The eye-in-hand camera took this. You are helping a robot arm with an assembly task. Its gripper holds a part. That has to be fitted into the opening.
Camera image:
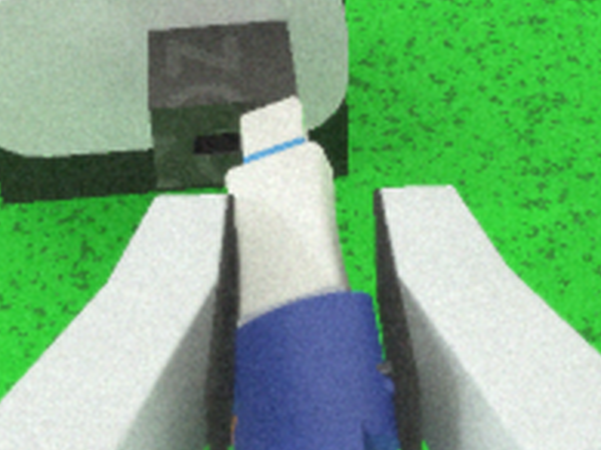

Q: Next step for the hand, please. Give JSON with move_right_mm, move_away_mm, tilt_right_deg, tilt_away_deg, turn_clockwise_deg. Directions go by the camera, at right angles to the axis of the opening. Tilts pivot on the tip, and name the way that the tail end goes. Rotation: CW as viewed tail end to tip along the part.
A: {"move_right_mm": -4.8, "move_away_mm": 3.7, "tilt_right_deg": 0, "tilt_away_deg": 3, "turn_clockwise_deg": 18}

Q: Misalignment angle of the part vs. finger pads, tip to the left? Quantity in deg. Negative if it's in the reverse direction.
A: 4

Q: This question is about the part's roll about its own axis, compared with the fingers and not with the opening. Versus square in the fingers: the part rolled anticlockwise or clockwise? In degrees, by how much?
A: anticlockwise, 19 deg

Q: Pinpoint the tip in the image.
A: (270, 112)

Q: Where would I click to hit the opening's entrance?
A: (226, 143)

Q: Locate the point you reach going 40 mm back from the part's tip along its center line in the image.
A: (311, 416)

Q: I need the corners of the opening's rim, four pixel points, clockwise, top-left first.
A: (191, 136), (260, 131), (262, 150), (193, 155)

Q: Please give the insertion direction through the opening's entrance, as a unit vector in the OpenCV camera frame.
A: [-0.06, -0.56, 0.82]

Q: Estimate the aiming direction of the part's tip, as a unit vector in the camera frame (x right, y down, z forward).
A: [-0.07, -0.52, 0.85]

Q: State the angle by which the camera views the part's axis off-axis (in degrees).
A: 36 deg

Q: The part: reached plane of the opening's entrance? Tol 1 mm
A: yes

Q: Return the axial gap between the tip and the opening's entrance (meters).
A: 0.000 m

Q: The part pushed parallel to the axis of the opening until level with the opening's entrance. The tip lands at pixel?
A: (270, 110)
